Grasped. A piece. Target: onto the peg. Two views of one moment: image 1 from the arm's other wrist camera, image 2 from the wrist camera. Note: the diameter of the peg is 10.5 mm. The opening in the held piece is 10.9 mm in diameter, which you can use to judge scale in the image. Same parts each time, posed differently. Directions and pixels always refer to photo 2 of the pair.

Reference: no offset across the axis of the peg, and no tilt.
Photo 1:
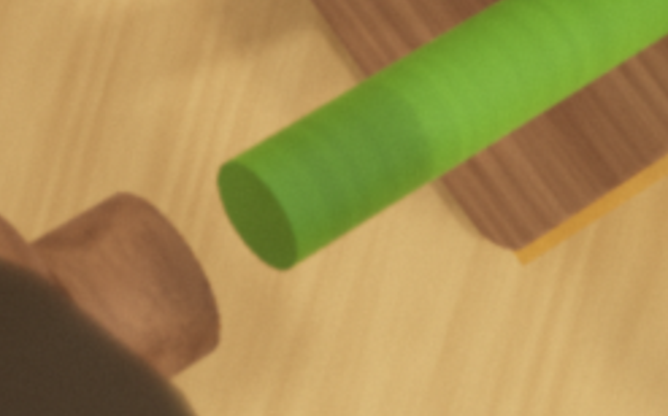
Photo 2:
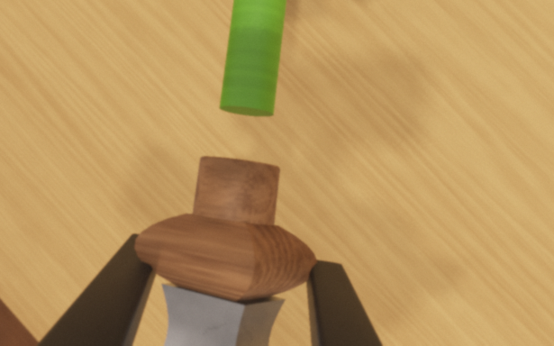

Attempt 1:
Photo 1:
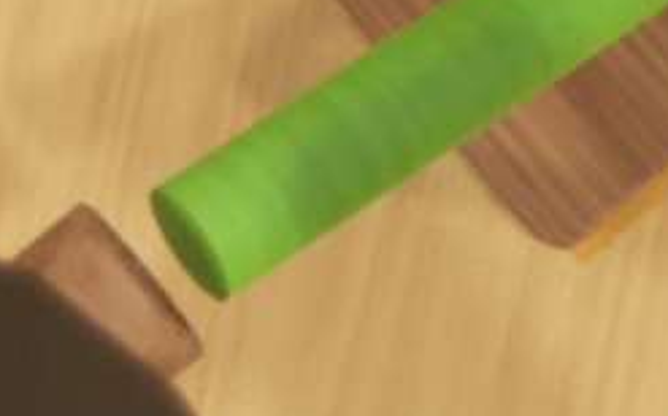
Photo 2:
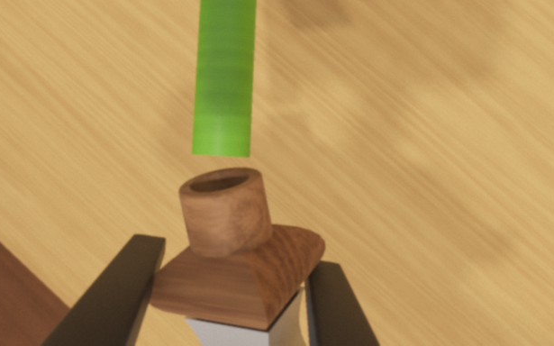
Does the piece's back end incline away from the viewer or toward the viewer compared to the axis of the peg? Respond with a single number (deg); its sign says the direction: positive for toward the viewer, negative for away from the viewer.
-15
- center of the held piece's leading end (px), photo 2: [219, 180]
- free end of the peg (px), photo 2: [220, 155]
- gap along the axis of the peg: 4.4 mm

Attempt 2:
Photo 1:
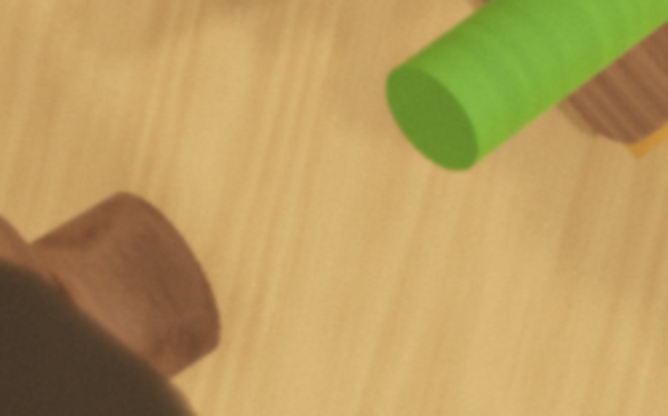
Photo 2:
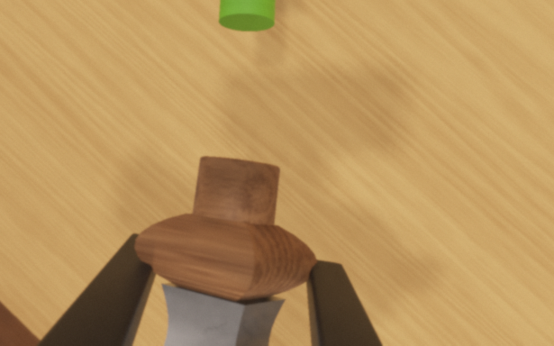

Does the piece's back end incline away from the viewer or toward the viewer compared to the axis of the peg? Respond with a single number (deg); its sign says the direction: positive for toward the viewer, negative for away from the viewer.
-1
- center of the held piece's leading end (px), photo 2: [240, 161]
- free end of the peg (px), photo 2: [246, 23]
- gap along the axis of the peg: 25.4 mm

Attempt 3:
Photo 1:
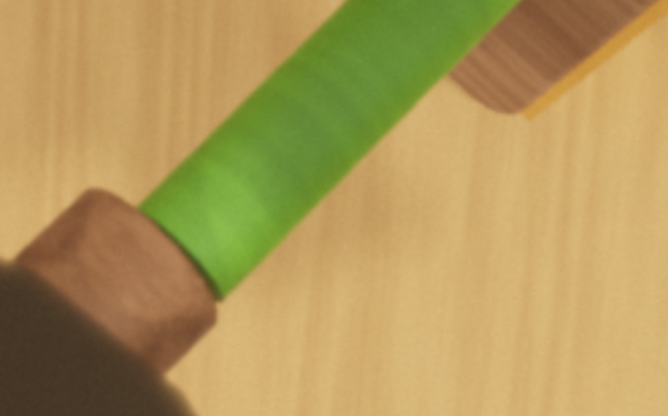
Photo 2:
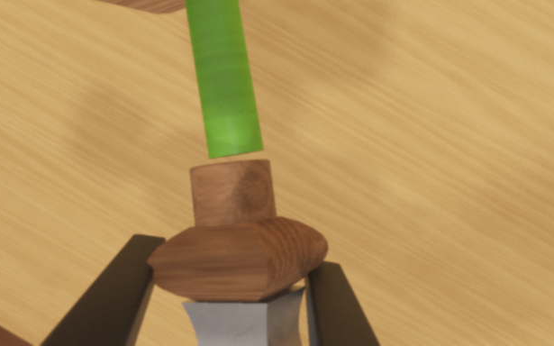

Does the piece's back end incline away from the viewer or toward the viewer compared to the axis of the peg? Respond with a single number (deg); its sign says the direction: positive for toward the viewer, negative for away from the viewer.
3
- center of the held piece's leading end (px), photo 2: [229, 163]
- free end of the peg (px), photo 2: [236, 154]
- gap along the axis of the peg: 1.5 mm

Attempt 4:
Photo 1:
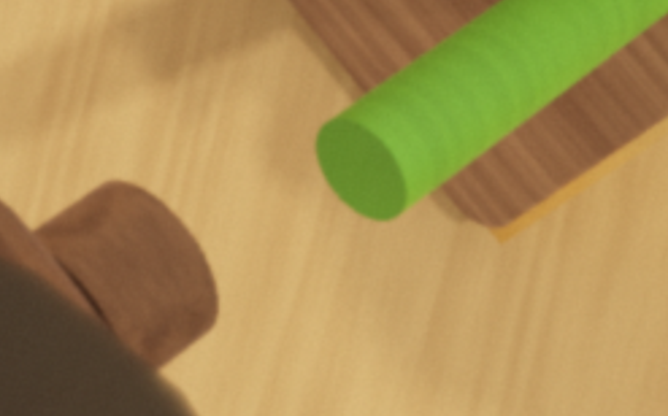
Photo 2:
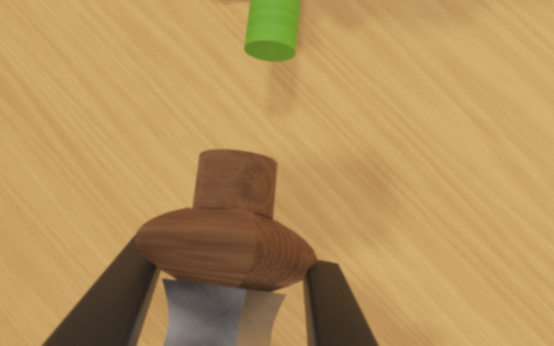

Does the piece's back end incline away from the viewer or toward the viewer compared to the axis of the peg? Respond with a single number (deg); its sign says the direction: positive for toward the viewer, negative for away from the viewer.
-1
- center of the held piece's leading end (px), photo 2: [238, 158]
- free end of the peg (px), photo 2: [269, 51]
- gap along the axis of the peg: 22.2 mm

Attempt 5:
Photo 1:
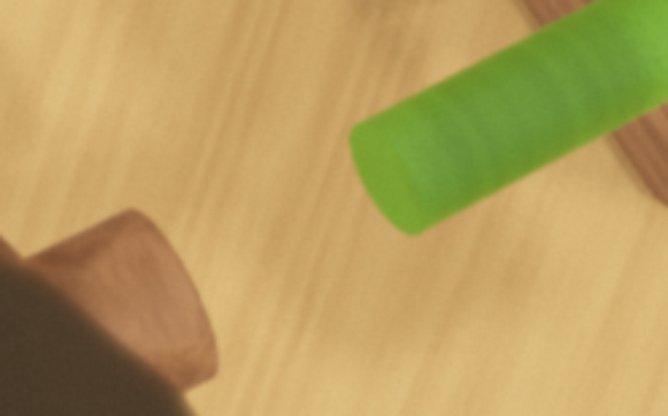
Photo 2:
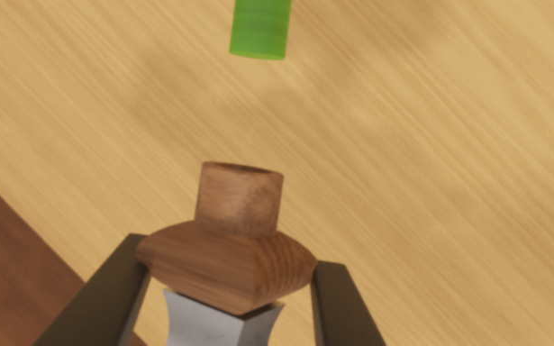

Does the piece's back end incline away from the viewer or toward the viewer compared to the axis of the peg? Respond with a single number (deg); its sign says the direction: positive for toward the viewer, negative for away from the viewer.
0
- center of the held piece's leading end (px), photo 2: [243, 168]
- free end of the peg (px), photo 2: [256, 55]
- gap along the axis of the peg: 20.7 mm
